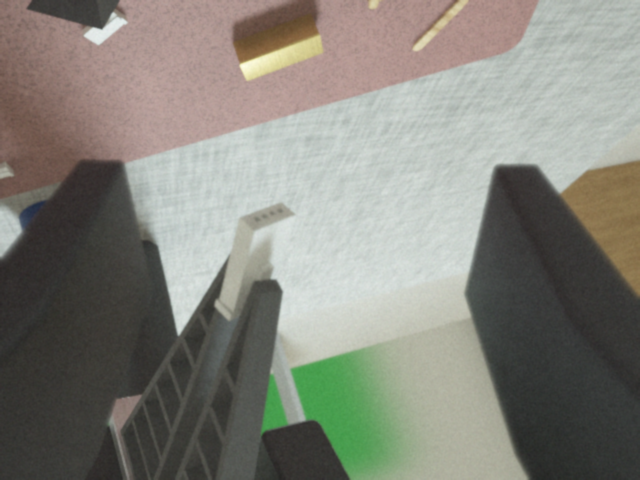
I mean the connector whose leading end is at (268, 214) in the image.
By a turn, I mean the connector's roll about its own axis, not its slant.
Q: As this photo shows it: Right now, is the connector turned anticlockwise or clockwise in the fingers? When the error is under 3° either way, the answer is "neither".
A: anticlockwise
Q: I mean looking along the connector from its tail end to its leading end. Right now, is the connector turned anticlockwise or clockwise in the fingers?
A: clockwise
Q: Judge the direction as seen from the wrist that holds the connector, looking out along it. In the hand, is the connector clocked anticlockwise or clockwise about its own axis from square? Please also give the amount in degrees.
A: 19° clockwise
